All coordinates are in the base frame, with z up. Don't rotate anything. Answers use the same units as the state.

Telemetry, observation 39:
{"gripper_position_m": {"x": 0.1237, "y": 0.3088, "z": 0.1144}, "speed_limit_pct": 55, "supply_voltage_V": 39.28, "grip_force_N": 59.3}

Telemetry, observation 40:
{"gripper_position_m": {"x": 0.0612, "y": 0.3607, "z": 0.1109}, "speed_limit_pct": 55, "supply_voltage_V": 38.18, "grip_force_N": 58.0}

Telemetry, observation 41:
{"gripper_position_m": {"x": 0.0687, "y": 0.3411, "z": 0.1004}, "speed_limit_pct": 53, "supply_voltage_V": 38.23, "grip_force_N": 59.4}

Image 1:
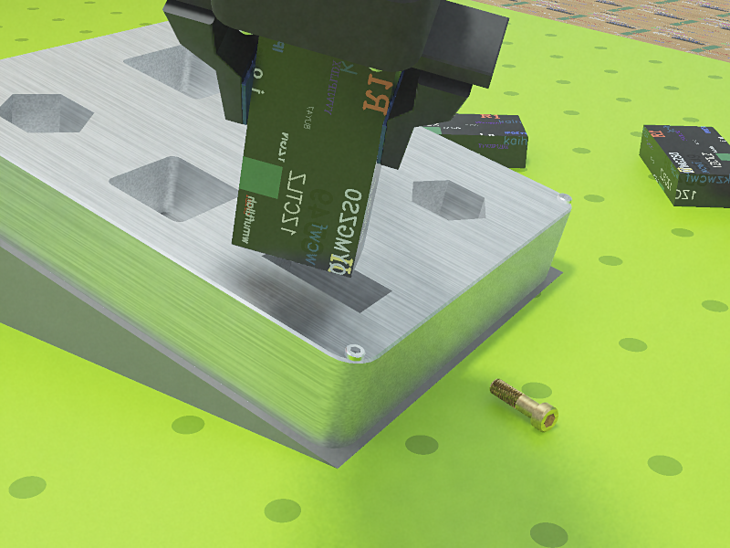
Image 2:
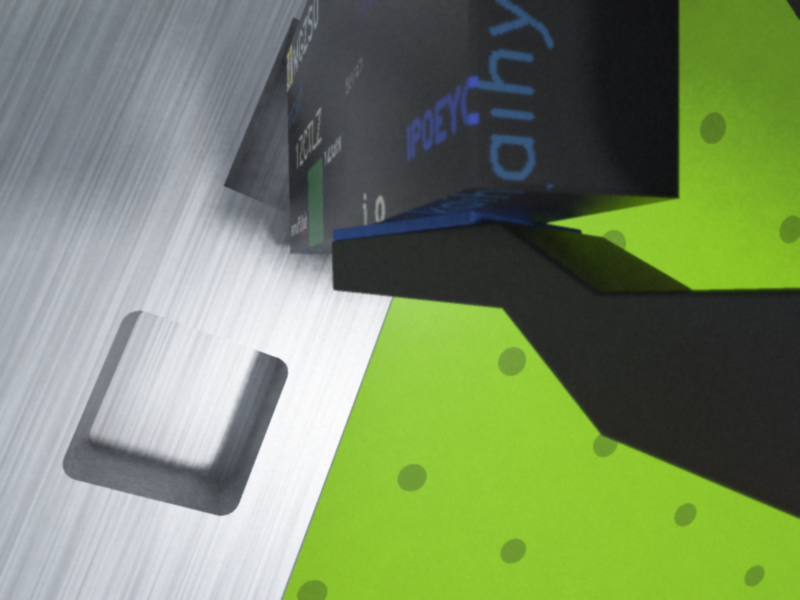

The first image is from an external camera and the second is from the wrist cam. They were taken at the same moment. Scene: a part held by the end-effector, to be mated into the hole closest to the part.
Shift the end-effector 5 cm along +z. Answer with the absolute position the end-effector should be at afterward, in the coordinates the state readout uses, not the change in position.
{"x": 0.0687, "y": 0.3411, "z": 0.1504}
